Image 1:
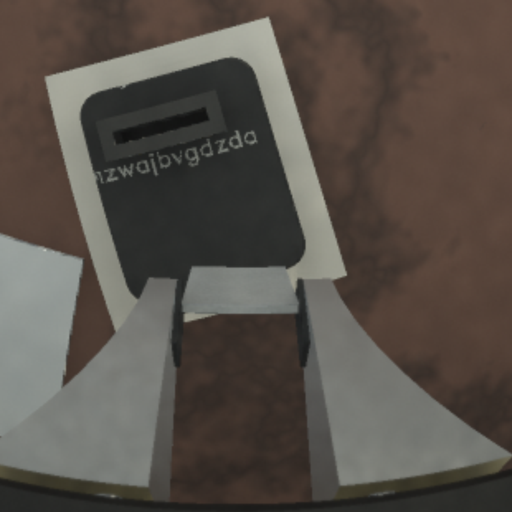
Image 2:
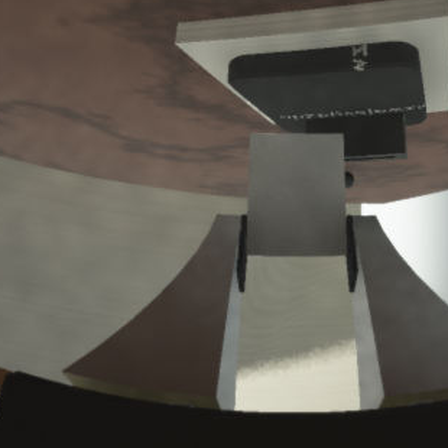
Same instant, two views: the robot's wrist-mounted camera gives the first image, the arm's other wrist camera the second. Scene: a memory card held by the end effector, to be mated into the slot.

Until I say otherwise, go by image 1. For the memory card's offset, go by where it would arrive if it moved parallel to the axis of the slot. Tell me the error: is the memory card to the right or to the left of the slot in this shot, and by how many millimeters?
To the right, 20 millimeters

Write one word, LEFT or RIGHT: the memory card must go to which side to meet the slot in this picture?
LEFT

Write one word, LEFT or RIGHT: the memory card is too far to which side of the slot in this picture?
RIGHT

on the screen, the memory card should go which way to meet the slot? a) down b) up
b

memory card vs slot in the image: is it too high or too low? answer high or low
low

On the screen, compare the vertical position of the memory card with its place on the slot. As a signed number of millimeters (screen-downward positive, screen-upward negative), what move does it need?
-38 mm

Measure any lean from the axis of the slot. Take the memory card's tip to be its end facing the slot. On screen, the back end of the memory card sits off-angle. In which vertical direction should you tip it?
Up

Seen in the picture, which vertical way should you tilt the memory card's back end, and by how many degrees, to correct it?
Up, 2°

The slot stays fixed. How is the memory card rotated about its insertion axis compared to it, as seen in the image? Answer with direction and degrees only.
clockwise 17 degrees

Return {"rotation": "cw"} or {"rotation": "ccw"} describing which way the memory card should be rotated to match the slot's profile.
{"rotation": "ccw"}

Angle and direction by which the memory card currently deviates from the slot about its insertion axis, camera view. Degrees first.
17° clockwise
